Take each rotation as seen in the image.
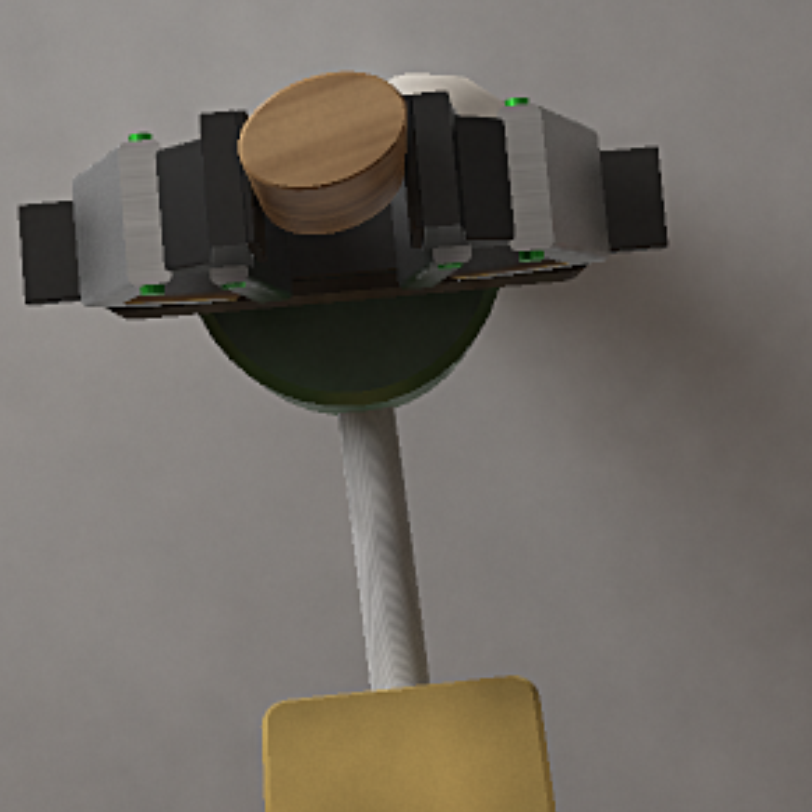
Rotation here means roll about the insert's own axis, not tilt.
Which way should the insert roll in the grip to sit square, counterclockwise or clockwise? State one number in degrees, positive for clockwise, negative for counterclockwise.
+14
